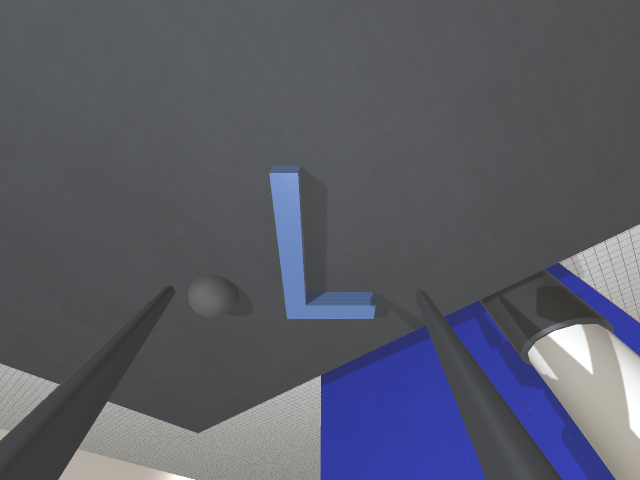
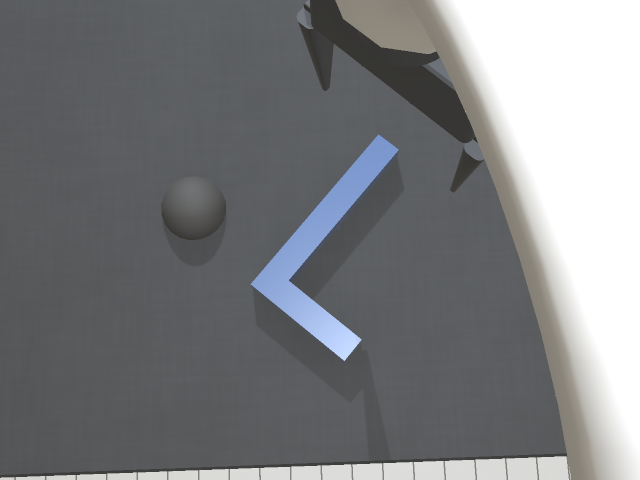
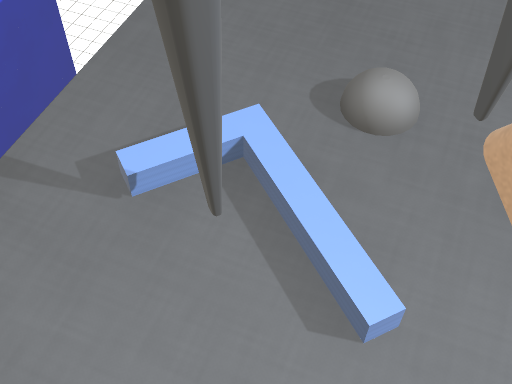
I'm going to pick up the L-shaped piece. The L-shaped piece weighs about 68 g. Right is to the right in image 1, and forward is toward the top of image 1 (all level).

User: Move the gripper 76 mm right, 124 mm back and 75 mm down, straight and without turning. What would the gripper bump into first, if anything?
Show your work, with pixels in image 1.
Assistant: Path of the gripper's tip: [295, 291] to [387, 328]
Height above the table: 104 mm to 28 mm
Nothing is in the way.
Answer: Nothing
